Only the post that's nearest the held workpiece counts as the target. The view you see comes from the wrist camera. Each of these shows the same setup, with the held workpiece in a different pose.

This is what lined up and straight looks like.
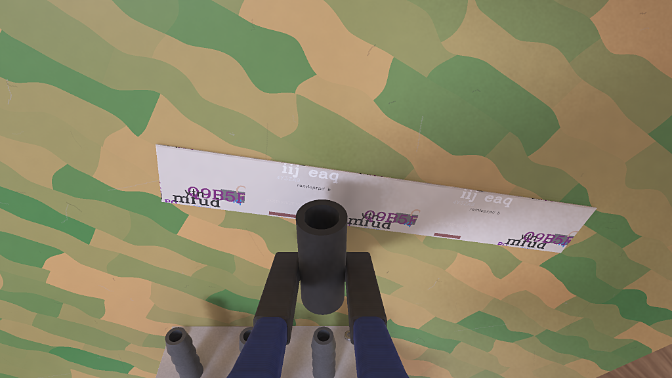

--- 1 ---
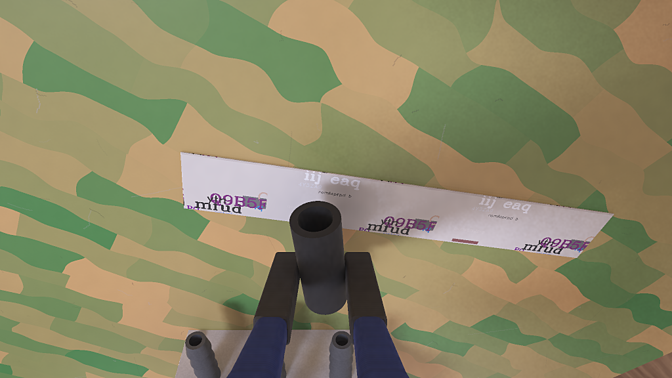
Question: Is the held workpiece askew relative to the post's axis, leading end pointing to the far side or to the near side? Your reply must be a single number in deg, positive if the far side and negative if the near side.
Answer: 1.3

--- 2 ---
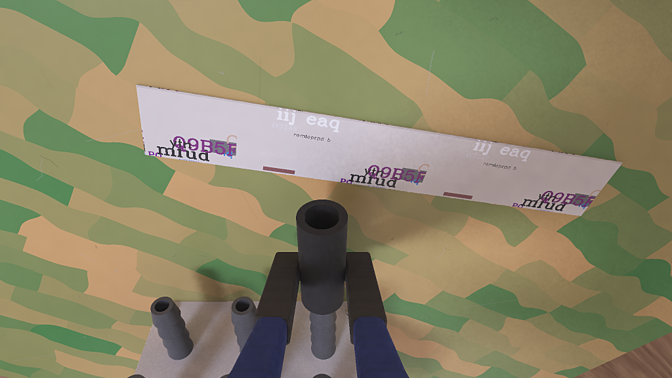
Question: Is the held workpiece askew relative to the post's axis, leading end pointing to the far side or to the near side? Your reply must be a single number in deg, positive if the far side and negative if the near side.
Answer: 0.0

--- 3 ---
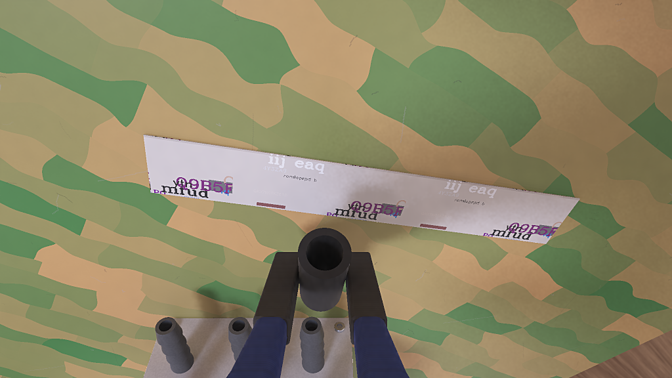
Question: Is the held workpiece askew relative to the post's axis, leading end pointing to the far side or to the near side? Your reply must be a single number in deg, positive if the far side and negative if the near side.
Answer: 20.9

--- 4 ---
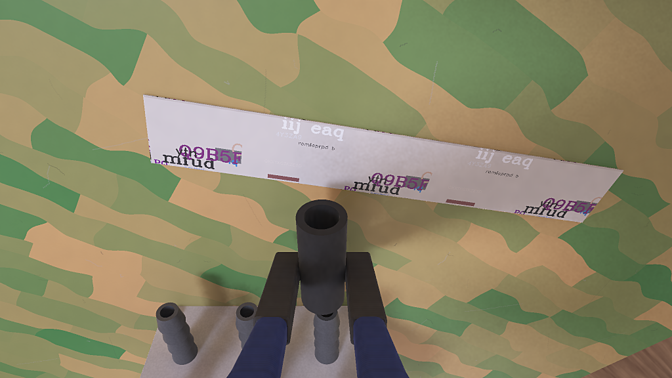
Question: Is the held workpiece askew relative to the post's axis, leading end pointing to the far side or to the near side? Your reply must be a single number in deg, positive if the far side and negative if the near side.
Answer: 0.0

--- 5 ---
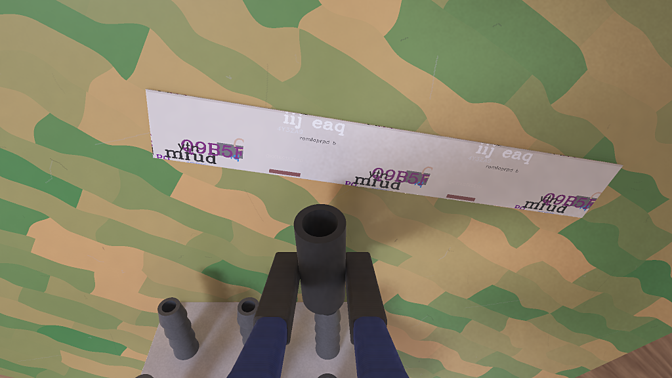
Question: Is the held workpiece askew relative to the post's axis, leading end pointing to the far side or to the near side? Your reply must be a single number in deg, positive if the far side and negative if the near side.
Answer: 4.1

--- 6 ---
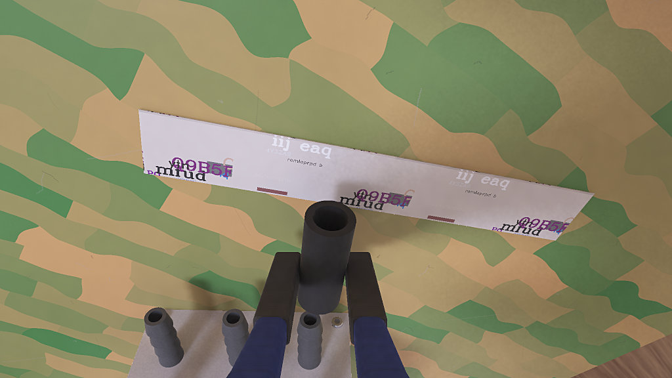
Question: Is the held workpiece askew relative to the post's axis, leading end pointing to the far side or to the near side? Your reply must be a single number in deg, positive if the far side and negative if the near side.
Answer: 0.4
